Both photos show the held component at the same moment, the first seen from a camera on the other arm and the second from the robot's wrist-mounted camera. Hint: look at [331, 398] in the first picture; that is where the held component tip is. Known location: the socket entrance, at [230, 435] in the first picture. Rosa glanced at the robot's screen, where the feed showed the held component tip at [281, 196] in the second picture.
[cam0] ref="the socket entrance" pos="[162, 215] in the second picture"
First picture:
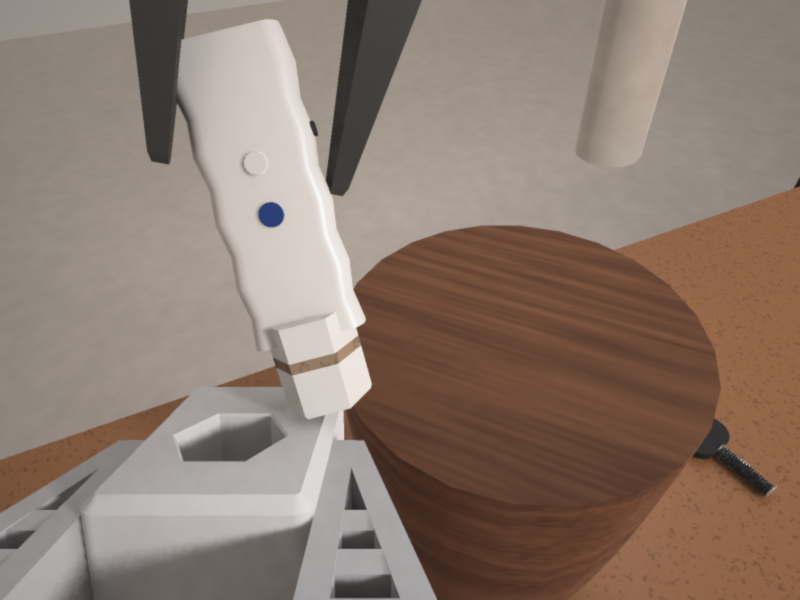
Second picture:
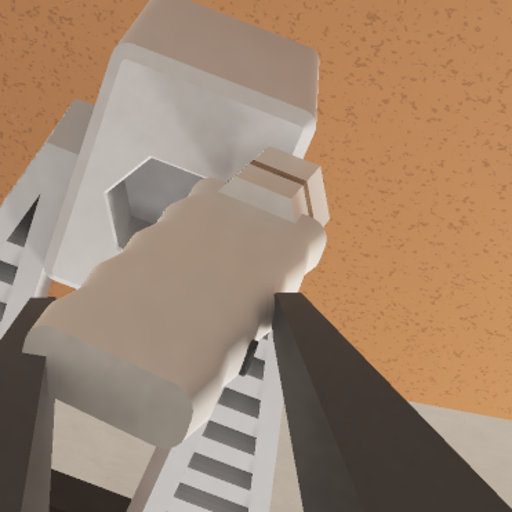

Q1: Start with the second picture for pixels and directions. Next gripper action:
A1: Tilt the held component's tail end 14 deg right, pivoting on its tip. Twist it 4 deg clockwise, as seen from its tail end. Shift the held component 14.2 mm left and 7.0 mm farther from the camera. Then guide it straight in.

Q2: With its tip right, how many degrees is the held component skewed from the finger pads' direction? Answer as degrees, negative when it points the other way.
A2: +24

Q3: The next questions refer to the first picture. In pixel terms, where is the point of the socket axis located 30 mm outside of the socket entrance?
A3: [213, 221]

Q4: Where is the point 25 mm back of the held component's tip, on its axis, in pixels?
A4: [285, 245]

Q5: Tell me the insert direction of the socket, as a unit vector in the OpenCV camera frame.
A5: [0.00, 0.98, 0.22]

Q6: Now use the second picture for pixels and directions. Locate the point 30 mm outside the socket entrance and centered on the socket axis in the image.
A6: [121, 324]

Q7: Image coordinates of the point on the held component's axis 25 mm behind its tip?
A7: [216, 266]

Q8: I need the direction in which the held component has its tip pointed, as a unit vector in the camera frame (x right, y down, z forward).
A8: [0.39, -0.40, 0.83]

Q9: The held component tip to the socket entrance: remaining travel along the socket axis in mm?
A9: 1.7 mm

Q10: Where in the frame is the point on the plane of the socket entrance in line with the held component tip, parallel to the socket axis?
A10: [281, 192]

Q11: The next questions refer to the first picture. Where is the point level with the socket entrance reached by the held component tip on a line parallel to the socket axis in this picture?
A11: [331, 408]
